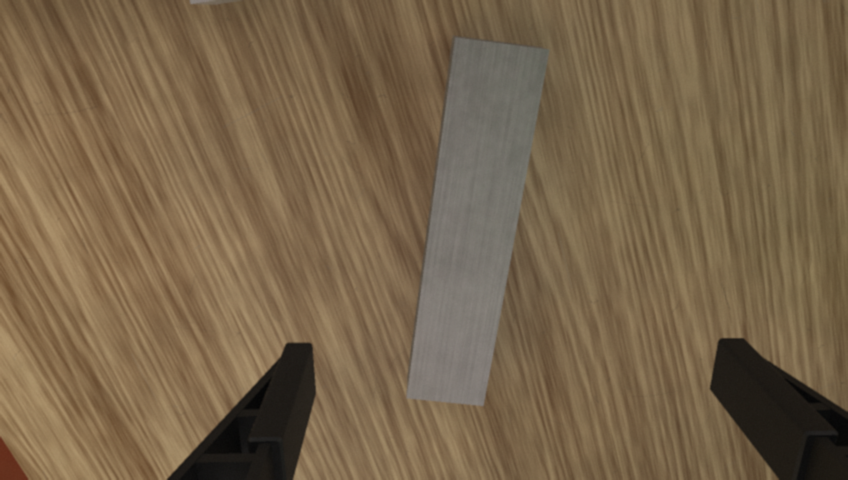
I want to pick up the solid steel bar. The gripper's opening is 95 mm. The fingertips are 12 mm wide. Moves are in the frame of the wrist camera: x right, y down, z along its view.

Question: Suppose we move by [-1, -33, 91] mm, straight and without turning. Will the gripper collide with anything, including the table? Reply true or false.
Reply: false

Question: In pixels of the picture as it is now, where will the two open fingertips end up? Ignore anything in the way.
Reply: [353, 232] and [601, 230]
